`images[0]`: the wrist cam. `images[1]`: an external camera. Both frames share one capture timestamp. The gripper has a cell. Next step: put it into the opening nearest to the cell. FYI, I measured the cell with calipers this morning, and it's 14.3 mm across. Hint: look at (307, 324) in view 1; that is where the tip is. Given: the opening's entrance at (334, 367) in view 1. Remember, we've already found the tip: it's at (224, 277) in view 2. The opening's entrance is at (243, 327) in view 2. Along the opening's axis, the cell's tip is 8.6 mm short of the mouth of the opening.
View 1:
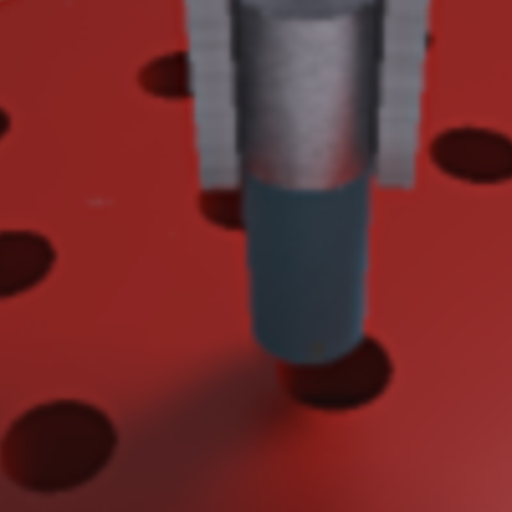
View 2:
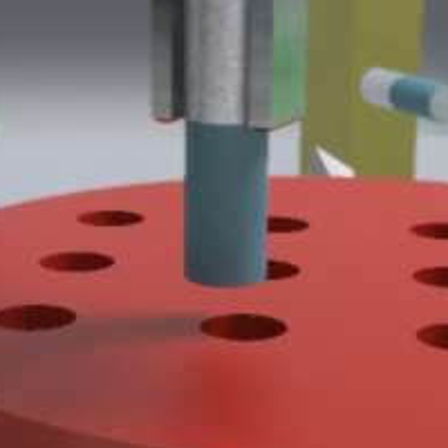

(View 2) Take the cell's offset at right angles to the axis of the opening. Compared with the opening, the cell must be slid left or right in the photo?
Right
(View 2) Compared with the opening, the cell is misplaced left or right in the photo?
Left
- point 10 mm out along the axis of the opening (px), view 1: (335, 315)
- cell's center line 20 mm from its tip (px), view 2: (226, 164)
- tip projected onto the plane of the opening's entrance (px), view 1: (307, 369)
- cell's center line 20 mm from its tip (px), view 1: (307, 205)
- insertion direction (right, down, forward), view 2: [-0.01, 0.96, 0.26]
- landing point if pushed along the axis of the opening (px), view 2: (224, 324)
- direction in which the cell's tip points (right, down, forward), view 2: [-0.01, 0.96, 0.26]
